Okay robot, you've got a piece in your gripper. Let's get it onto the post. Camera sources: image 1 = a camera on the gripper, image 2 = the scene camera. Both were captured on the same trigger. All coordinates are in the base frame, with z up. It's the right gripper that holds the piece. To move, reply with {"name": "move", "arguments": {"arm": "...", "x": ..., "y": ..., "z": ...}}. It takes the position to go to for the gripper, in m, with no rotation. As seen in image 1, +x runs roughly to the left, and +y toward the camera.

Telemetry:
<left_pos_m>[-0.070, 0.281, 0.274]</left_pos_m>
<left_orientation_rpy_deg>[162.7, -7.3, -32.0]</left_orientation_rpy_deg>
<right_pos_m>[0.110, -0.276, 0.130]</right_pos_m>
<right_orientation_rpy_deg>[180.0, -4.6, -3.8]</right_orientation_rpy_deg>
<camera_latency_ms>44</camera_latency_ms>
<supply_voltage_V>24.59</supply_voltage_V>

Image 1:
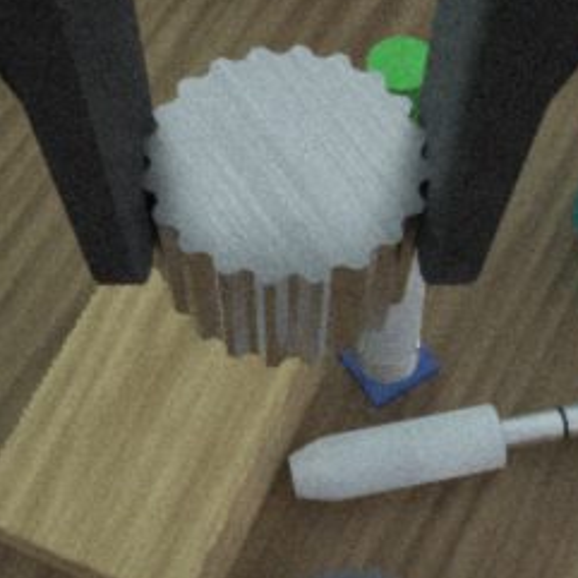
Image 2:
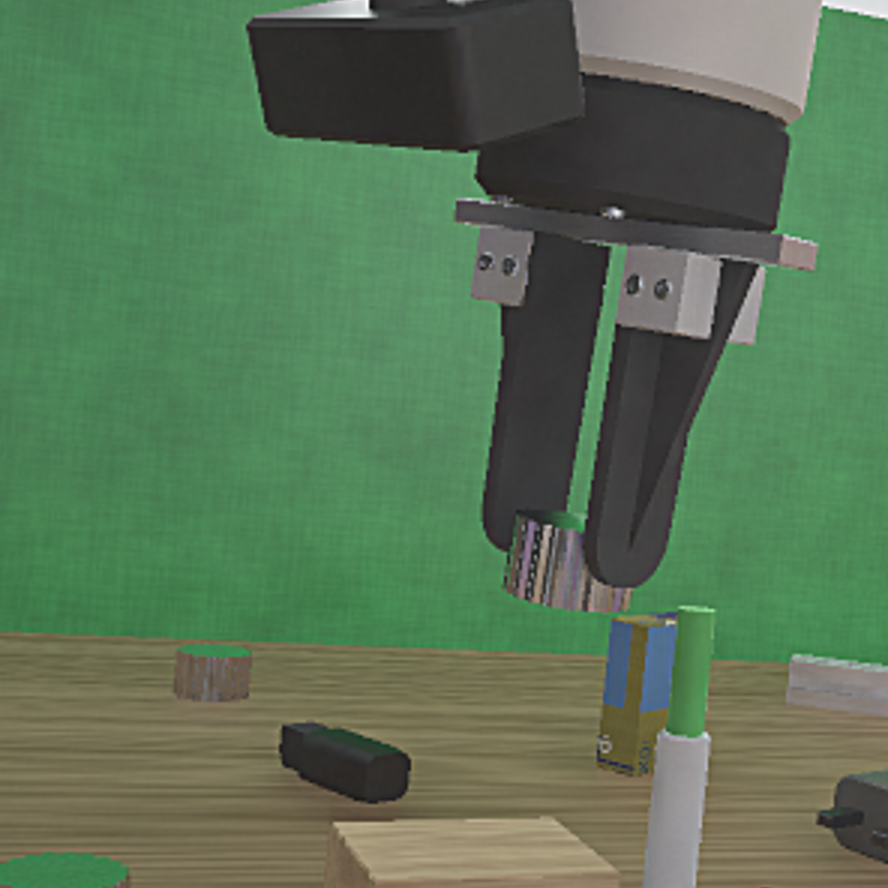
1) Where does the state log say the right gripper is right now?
[0.110, -0.276, 0.130]
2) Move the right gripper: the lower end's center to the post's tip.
{"name": "move", "arguments": {"arm": "right", "x": 0.094, "y": -0.304, "z": 0.129}}
